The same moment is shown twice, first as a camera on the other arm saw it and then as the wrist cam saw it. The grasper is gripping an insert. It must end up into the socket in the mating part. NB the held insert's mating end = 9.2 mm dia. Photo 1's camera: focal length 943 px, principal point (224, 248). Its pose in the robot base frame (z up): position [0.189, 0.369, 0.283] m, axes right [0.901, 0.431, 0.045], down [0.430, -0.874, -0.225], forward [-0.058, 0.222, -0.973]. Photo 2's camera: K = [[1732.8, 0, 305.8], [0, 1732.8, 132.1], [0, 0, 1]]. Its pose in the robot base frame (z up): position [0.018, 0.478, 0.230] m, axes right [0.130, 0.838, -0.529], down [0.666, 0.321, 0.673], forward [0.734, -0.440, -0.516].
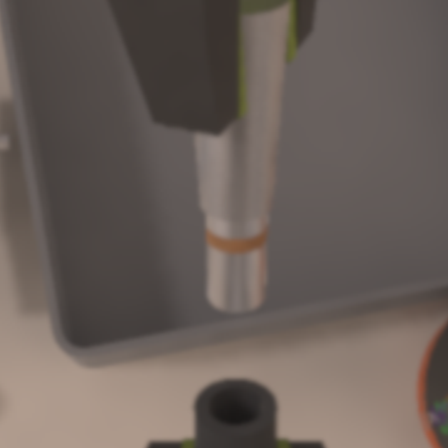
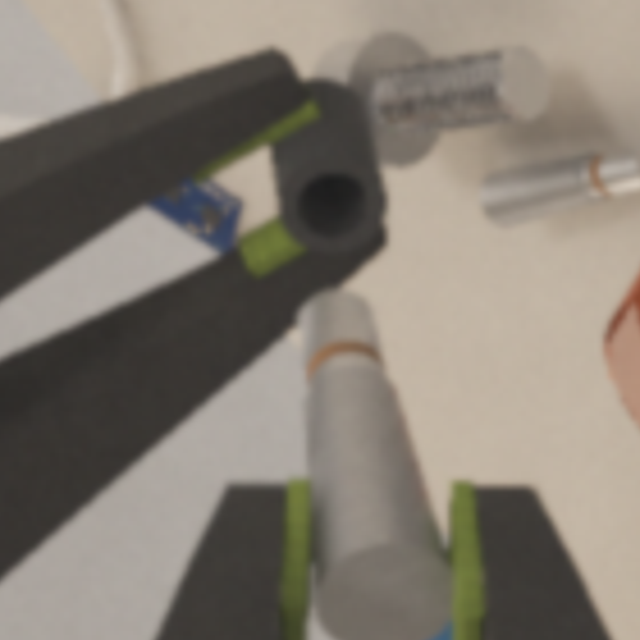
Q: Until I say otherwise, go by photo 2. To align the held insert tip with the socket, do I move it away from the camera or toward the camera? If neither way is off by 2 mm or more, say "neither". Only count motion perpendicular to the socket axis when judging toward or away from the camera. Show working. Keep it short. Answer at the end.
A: Photo 2: tip at (336, 319), socket at (333, 205)
Photo 1: tip at (236, 296), socket at (235, 405)
Let g be the gap along the axis, d the offset away from photo 2's camera, and s the offset to the right in photo 2
s ≈ -2.2 mm
In photo 2 it looks 13.6 mm out along the axis: 0.5 g + 0.86 d + 0.01 s = 13.6
In photo 1 it looks 17.2 mm out along the axis: 0.74 g - 0.2 d + 0.65 s = 17.2
Solving: g = 25.5 mm, d = 1.0 mm
Answer: neither

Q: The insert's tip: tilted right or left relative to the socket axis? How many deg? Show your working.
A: Tip at (336, 319)
30 mm back along its center line: (365, 478)
If it were straight, that would be at (365, 478)
The difference has a component of 0.0 px left
At about 9.56 px/mm, that's 0.0 / 9.56 = 0.0 mm
Its rear end leans asin(0.0 / 30) = 0° that way
Answer: 0°
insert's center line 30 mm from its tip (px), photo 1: (236, 124)
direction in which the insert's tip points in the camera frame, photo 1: [0.01, 0.84, 0.55]
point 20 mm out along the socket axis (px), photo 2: (349, 286)
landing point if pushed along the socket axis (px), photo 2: (317, 213)
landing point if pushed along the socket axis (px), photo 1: (236, 415)
